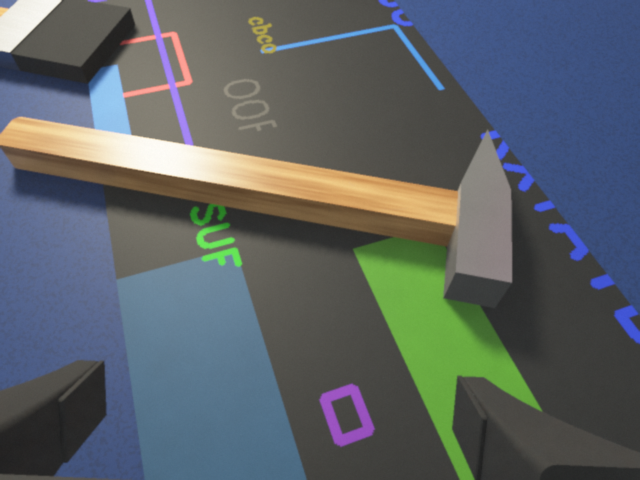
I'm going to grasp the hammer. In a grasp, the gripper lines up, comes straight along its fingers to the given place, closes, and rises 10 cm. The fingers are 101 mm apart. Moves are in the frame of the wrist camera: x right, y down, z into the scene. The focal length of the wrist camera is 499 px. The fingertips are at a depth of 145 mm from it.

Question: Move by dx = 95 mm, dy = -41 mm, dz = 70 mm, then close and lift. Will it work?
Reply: Yes.

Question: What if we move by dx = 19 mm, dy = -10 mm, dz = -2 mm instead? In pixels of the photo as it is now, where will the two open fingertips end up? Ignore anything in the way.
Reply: [169, 355] and [523, 370]

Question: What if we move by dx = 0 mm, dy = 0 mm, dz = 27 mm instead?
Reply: [139, 364] and [433, 377]

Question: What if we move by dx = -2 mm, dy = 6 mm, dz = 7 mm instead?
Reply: [108, 400] and [441, 414]

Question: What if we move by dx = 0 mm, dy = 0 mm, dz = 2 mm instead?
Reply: [108, 385] and [452, 400]

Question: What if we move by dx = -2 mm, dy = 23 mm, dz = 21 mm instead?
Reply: [125, 439] and [429, 451]

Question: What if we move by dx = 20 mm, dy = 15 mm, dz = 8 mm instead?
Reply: [182, 427] and [511, 441]
